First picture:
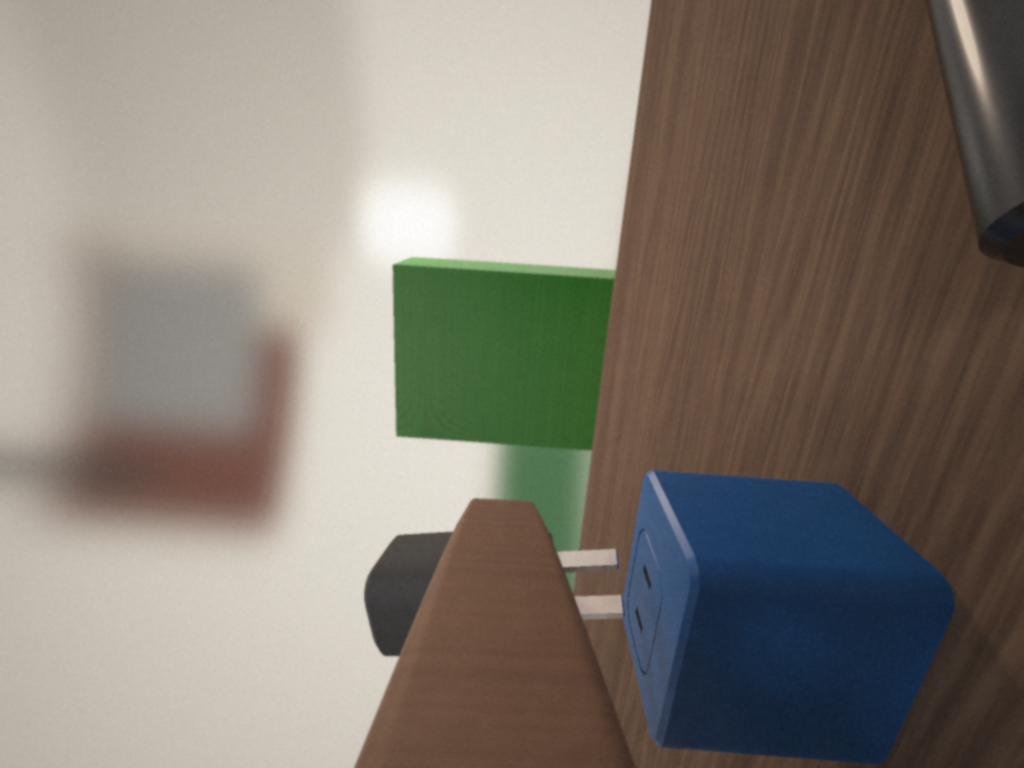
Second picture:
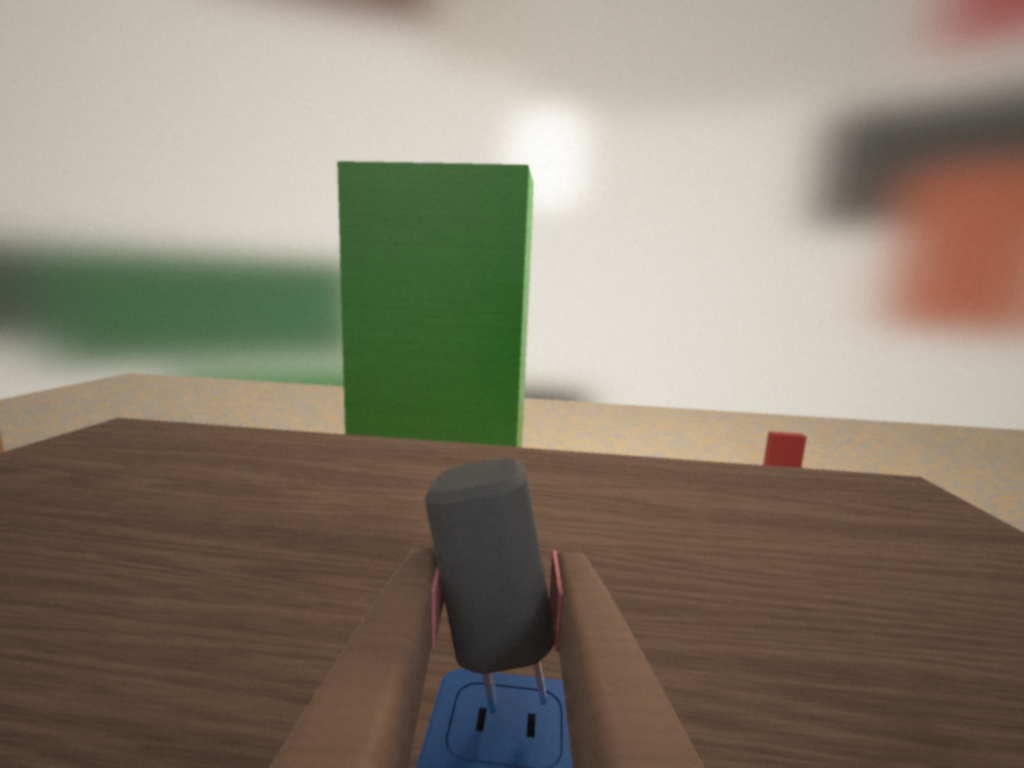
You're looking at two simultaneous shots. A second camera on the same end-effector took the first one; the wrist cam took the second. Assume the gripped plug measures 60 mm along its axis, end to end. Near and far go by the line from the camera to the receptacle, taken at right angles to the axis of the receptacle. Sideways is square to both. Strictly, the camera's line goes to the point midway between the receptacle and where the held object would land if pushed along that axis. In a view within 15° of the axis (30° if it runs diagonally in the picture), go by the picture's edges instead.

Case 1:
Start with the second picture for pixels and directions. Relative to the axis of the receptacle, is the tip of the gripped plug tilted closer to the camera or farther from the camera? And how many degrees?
closer, 6 deg

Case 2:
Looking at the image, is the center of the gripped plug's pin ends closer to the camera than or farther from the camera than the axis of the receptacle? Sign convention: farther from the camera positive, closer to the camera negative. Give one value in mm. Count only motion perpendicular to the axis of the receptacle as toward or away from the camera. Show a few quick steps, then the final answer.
The second picture: tip at (518, 700), receptacle at (506, 722)
The first picture: tip at (621, 583), receptacle at (643, 598)
Let g be the gap along the axis, d the offset away from the second picture's camera, and s the offset to the right in the second picture
s ≈ 2.9 mm
In the second picture it looks 4.6 mm out along the axis: 0.69 g + 0.73 d - 0.01 s = 4.6
In the first picture it looks 4.9 mm out along the axis: 0.97 g + 0.2 d - 0.16 s = 4.9
Solving: g = 5.2 mm, d = 1.4 mm
=> 1.4

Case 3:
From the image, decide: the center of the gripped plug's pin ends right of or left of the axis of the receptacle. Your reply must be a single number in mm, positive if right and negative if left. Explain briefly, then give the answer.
Tip at (518, 700), receptacle at (506, 722)
Gap along the axis ≈ 5.3 mm
Pushed straight in, it lands at (517, 718)
Its miss has a component of 11.3 px right
Scale that way ≈ 3.94 px/mm
Offset = 11.3 / 3.94 = 2.9 mm
=> 2.9

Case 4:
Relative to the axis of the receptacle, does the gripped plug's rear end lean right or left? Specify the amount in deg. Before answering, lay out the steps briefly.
Tip at (518, 700)
50 mm back along its center line: (482, 511)
If it were straight, that would be at (527, 518)
The difference has a component of 46.2 px left
At about 4.18 px/mm, that's 46.2 / 4.18 = 11.1 mm
Its rear end leans asin(11.1 / 50) = 13° that way, so its tip points right
=> left, 13 deg

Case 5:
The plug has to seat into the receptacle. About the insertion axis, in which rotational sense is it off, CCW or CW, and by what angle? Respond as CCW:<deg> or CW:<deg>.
CCW:6

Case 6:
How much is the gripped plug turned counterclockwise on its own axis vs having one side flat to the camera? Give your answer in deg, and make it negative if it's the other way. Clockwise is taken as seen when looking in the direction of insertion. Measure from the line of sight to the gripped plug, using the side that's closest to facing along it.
-7
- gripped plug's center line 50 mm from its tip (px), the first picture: (422, 590)
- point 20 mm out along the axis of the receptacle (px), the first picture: (558, 592)
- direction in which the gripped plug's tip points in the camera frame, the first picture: [0.98, -0.11, -0.18]
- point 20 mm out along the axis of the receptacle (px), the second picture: (509, 653)
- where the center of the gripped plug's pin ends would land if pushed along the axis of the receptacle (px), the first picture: (643, 584)

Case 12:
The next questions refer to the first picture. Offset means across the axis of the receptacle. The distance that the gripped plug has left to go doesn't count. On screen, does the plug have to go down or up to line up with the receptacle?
Down
